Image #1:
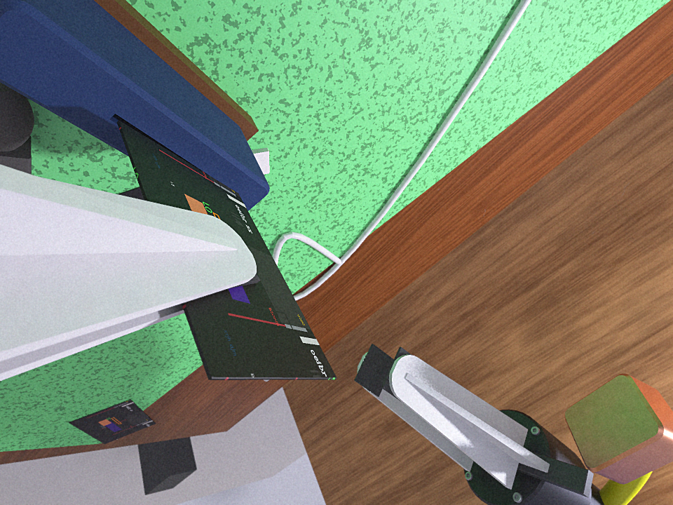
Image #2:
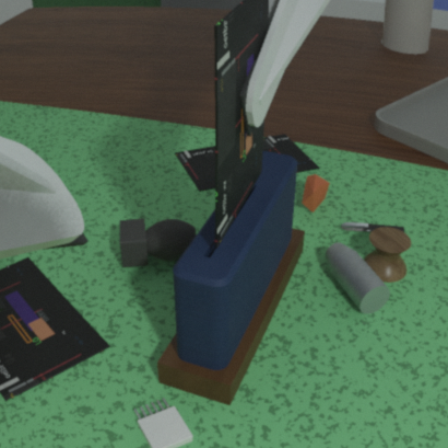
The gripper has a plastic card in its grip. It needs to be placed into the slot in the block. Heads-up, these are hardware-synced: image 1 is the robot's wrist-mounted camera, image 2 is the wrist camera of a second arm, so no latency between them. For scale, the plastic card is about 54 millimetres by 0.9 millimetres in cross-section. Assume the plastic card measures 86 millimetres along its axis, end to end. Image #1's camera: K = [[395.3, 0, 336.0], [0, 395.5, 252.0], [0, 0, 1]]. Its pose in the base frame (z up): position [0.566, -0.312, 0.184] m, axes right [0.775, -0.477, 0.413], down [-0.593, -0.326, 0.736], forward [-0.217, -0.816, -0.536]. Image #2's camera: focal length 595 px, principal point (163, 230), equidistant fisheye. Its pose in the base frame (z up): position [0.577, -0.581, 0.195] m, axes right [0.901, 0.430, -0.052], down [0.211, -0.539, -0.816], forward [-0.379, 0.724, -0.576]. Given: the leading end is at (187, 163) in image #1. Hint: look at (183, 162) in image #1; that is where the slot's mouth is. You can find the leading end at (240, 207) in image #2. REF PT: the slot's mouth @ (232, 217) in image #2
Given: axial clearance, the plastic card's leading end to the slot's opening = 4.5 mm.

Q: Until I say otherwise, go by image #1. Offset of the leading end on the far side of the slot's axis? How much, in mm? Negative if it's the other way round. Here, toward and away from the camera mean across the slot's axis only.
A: -3
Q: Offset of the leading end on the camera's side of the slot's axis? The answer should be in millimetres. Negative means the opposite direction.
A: +3
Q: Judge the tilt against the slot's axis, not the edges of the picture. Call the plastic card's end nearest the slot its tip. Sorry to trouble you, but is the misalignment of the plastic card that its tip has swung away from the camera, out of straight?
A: No
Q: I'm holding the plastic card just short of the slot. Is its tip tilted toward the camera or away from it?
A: Toward the camera.
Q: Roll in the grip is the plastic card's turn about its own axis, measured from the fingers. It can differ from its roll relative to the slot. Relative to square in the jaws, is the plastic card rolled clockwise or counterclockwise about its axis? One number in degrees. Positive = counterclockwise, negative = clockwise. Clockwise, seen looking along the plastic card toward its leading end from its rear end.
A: 0
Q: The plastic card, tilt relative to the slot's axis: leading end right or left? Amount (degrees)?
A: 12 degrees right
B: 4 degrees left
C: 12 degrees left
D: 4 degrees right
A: B
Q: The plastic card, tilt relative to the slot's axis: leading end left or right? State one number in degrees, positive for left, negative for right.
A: +4
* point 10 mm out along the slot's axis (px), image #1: (189, 180)
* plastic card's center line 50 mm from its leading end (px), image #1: (237, 269)
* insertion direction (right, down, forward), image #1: [-0.41, -0.74, 0.54]
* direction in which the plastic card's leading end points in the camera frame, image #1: [-0.47, -0.74, 0.48]
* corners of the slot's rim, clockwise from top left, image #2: (251, 184), (256, 185), (210, 258), (203, 256)
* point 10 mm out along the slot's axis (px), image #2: (232, 196)
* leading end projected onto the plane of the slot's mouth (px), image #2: (240, 216)
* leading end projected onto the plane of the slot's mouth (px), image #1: (184, 155)
